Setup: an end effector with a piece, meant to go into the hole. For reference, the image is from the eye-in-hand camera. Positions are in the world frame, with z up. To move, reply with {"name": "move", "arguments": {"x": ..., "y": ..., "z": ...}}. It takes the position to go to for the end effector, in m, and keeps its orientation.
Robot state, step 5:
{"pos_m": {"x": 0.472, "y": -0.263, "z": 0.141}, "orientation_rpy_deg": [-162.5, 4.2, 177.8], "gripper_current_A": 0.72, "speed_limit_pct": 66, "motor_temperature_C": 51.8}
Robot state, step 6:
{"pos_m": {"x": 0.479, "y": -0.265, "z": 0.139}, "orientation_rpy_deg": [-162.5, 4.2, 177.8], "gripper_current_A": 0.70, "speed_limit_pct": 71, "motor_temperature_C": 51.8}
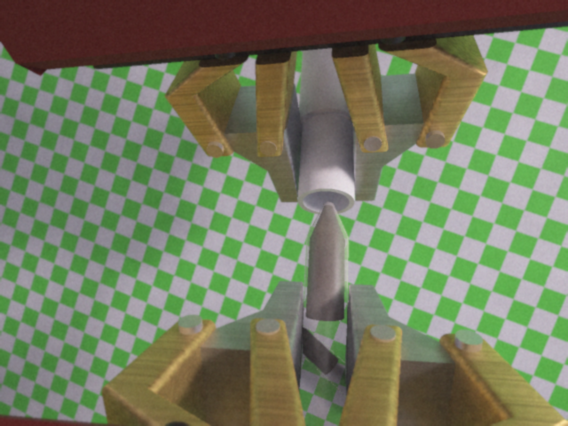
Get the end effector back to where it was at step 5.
{"name": "move", "arguments": {"x": 0.472, "y": -0.263, "z": 0.141}}
